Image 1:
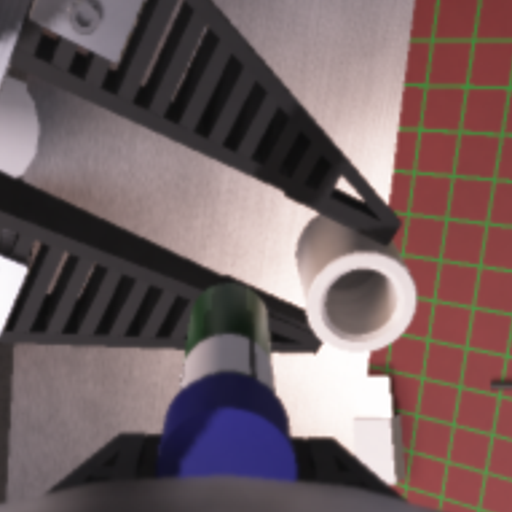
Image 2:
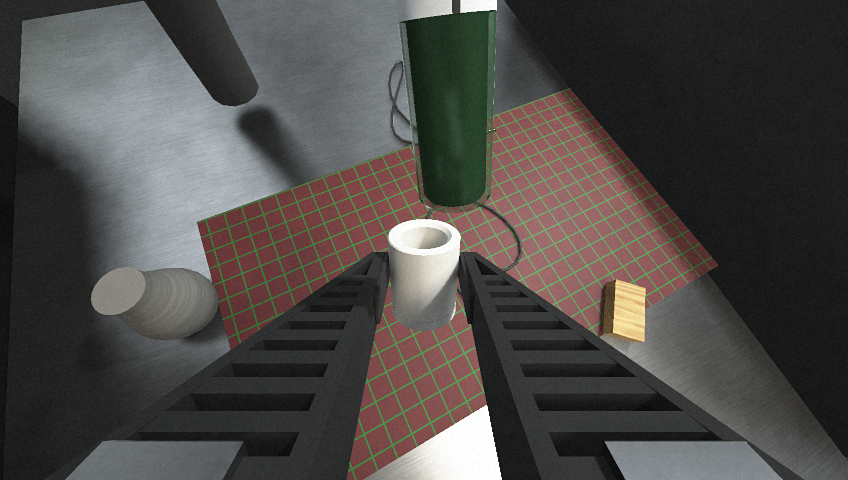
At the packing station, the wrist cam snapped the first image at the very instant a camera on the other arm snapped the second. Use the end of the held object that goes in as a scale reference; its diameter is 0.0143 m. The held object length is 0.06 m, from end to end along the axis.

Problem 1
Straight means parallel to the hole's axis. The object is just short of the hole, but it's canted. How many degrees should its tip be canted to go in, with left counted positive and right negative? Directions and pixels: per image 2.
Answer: +5°
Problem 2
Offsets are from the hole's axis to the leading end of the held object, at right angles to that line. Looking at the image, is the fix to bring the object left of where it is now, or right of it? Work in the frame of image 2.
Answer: The fix is to bring it left.
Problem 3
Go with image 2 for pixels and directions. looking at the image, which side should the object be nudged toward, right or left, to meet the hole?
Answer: left
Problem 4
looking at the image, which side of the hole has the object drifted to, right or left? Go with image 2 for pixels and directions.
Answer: right
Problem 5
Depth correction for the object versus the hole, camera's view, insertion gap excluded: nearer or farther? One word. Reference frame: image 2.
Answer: farther
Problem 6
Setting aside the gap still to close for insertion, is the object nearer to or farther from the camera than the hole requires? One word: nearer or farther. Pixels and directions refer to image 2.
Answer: nearer
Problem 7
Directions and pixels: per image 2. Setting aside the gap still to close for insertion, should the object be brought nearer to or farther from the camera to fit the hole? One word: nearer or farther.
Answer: farther
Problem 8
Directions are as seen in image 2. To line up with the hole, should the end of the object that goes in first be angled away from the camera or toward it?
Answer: toward
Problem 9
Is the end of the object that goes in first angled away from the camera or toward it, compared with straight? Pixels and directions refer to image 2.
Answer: away
